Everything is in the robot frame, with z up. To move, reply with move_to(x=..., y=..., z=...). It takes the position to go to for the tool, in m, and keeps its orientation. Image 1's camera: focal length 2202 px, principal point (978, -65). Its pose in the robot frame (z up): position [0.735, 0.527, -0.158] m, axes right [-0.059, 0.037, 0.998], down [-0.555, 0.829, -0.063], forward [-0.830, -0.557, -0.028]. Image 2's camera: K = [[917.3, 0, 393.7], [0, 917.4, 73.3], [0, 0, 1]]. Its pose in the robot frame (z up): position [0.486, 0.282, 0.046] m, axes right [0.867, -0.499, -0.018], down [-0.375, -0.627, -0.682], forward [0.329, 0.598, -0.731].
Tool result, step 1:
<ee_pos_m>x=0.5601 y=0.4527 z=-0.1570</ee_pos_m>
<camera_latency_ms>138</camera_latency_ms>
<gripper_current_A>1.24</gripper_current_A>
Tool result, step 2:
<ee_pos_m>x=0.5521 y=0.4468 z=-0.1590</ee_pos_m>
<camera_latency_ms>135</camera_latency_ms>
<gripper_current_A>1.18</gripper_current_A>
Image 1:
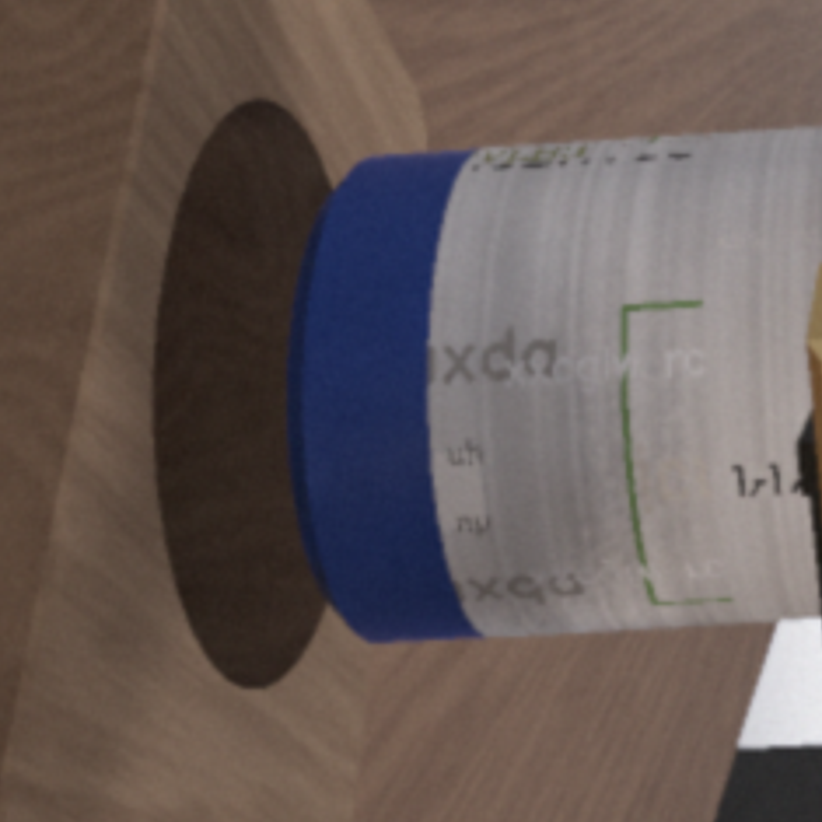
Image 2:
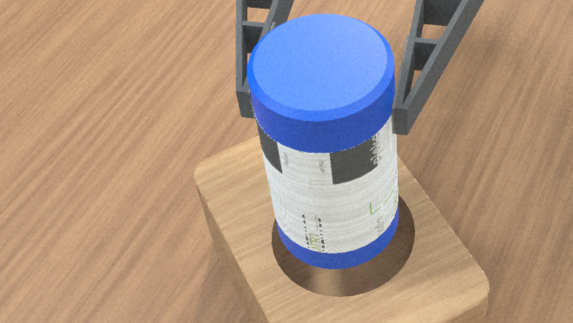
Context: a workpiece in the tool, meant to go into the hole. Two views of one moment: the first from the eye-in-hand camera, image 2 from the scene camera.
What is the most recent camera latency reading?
135 ms
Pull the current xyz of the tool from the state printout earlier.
x=0.5521 y=0.4468 z=-0.1590
